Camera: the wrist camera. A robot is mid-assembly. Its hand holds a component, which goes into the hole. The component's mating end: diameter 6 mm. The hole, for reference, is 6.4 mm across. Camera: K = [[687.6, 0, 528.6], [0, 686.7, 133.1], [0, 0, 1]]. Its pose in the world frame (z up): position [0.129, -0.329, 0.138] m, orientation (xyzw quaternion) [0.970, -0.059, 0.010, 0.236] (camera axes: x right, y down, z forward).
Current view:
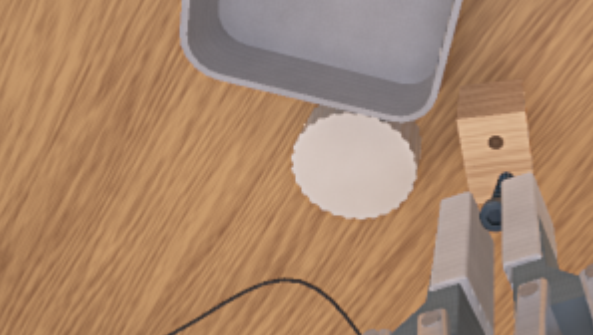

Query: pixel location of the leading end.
[506, 179]
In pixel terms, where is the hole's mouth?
[495, 142]
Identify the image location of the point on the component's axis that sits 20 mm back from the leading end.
[501, 195]
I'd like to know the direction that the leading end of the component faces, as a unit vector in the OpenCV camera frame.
[0.05, -0.19, 0.98]
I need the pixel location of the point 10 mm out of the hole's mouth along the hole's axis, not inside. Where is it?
[496, 154]
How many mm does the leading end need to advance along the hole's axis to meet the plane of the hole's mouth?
31.7 mm
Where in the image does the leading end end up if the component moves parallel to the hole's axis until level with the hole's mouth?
[505, 137]
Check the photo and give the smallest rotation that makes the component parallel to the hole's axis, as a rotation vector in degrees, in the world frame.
[17, 3, 0]
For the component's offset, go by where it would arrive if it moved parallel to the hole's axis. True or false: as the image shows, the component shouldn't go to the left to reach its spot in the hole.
False
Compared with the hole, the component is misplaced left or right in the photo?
Right
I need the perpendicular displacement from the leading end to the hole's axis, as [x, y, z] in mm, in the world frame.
[-3.8, -1.6, 0.0]
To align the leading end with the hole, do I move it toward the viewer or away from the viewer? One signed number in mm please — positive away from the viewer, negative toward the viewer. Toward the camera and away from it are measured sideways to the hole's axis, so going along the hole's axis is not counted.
+2.0
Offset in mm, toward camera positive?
2.0 mm
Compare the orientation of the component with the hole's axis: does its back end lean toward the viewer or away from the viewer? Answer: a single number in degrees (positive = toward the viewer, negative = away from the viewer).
+16
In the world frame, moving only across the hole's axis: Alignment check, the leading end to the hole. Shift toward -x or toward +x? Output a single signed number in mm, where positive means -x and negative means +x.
+3.8
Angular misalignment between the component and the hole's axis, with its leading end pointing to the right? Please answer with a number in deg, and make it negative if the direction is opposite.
+5
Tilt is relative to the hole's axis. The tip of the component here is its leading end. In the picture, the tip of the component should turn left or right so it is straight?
left
